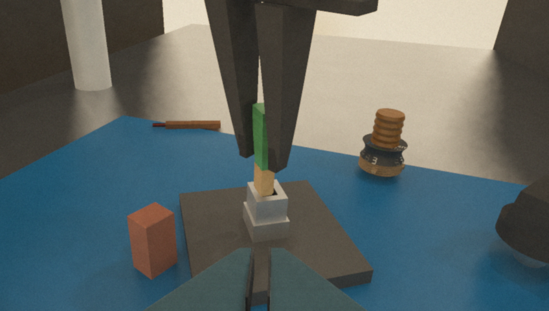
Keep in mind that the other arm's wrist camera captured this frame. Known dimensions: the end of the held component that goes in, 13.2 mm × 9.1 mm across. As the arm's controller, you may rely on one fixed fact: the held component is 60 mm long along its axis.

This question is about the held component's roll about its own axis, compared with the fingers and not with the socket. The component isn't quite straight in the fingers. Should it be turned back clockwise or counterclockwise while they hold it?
It should be turned back counterclockwise, 24 degrees.

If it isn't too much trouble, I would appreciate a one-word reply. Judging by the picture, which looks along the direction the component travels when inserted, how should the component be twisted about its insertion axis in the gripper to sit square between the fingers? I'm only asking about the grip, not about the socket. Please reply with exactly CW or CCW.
CCW

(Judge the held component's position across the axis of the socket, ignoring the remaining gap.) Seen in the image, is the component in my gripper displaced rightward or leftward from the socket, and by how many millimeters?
Leftward, 3 mm

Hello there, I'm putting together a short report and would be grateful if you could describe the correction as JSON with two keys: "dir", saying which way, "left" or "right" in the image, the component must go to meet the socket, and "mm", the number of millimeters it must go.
{"dir": "right", "mm": 3}

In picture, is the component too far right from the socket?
No

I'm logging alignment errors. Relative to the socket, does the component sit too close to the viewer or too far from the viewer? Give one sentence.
It sits too close to the viewer.
